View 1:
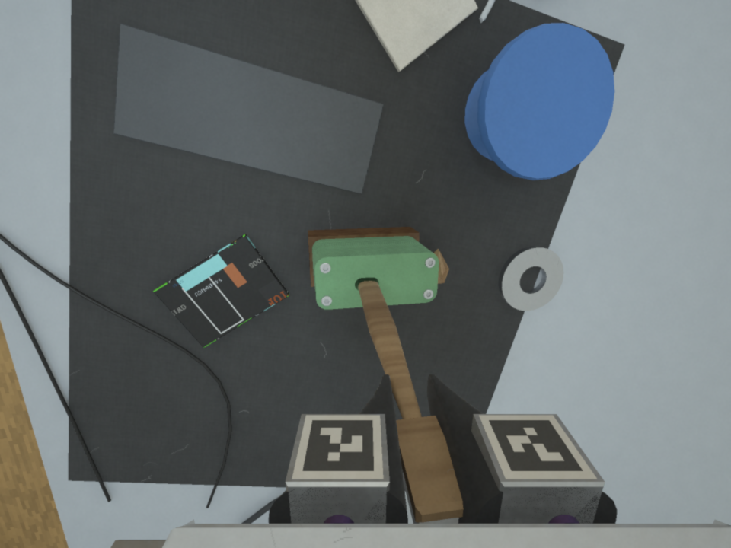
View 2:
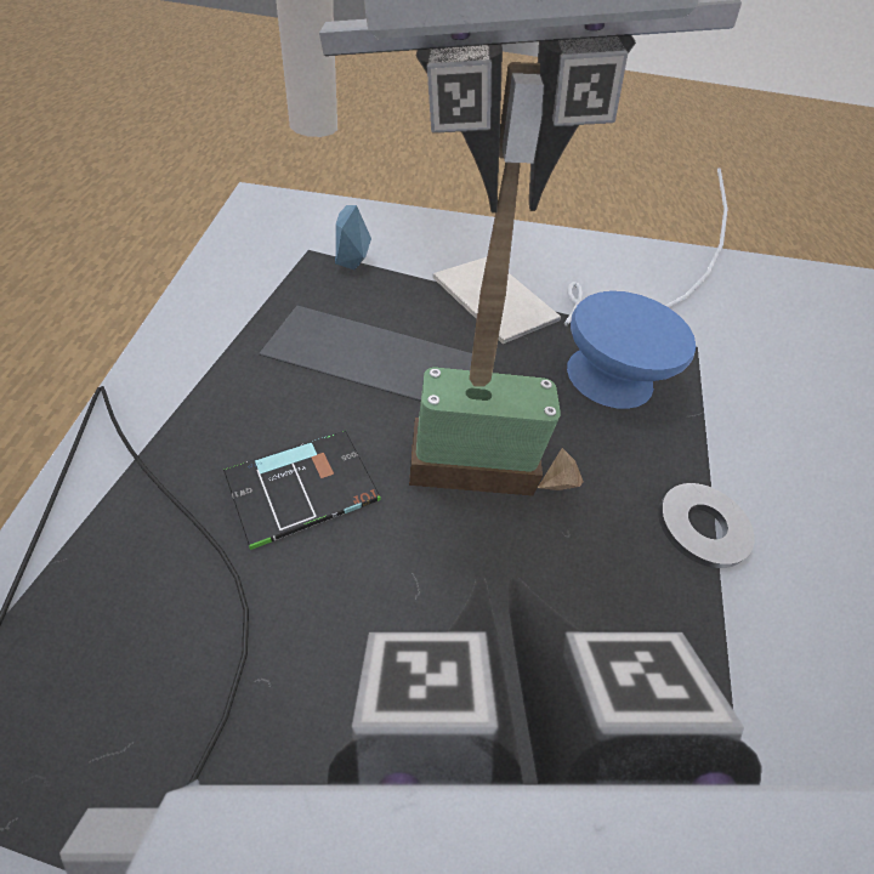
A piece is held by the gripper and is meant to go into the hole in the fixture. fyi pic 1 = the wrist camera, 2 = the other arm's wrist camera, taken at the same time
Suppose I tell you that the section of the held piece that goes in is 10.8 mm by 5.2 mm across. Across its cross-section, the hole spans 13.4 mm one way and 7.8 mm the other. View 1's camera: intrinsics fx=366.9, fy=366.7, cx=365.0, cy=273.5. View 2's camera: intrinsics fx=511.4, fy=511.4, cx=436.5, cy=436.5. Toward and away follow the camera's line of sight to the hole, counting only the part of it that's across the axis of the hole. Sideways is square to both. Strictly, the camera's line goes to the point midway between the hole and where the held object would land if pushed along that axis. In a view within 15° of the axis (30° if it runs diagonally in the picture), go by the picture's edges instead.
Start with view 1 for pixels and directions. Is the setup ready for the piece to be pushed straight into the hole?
No. Swing the piece's tail end 3° to the right, pivoting on its leading end. Turn it 3° clockwise, as seen from its tail end. Shift the piece 2.0 mm further from the camera. Then slide it straight in.

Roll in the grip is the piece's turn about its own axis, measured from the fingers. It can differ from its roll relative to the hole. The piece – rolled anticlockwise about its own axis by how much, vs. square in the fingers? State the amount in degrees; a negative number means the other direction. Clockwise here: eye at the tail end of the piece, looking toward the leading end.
+3
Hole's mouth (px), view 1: (367,284)
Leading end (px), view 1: (367,283)
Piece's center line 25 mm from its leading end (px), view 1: (373,301)
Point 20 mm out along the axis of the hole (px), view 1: (373,297)
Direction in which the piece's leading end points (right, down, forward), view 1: [-0.11, -0.31, 0.94]
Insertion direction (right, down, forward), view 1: [-0.17, -0.31, 0.94]
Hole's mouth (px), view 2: (478,394)
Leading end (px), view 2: (479,384)
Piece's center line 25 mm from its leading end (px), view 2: (485,345)
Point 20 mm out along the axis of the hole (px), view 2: (486,364)
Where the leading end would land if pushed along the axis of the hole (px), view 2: (477,391)
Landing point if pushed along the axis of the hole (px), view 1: (366,280)
